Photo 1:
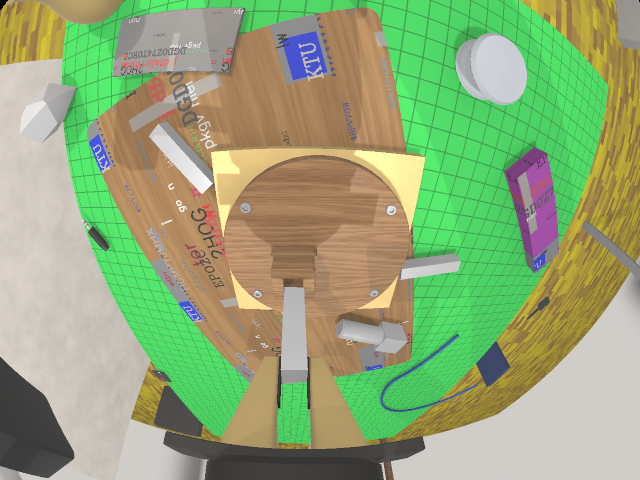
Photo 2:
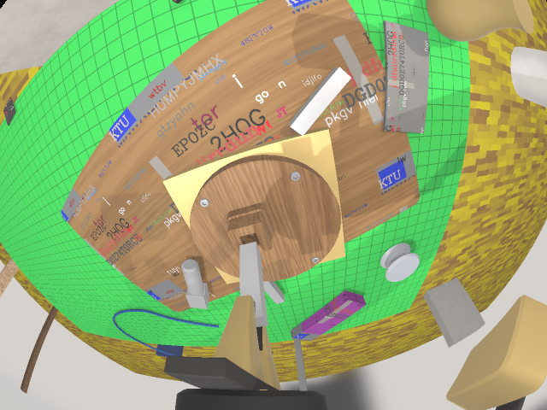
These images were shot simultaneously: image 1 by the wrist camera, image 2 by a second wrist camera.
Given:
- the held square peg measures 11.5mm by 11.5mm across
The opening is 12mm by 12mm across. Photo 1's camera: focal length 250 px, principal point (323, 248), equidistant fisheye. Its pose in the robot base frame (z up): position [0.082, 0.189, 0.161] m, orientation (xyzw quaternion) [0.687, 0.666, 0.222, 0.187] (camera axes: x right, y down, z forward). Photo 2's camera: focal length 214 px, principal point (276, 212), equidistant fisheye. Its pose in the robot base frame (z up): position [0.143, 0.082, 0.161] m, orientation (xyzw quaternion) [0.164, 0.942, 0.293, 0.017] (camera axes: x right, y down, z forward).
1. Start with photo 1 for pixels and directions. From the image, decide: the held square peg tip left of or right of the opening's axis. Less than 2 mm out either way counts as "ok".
ok
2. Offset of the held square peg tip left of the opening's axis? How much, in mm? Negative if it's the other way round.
-0.8
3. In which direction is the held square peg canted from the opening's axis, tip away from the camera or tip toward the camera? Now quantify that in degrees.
Away, 3°
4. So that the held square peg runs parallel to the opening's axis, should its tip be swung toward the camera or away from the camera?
Toward
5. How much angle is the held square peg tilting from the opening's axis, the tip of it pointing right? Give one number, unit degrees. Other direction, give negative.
-1
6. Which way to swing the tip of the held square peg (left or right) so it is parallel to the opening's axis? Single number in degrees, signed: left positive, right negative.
-1
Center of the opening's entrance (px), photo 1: (293, 286)
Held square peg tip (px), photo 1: (294, 294)
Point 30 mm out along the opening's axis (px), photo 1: (291, 323)
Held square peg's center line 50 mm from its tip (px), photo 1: (294, 364)
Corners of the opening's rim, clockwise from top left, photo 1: (283, 278), (302, 278), (303, 293), (284, 293)
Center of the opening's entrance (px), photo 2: (250, 241)
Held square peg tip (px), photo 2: (250, 249)
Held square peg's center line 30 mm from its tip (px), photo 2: (252, 283)
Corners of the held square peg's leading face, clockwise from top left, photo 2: (239, 245), (255, 241), (260, 252), (245, 256)
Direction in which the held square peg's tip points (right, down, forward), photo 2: [-0.12, -0.56, 0.82]
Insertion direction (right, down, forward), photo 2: [-0.06, -0.56, 0.83]
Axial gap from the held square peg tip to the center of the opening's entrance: 7.6 mm
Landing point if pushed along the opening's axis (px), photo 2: (250, 242)
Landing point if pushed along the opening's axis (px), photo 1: (294, 286)
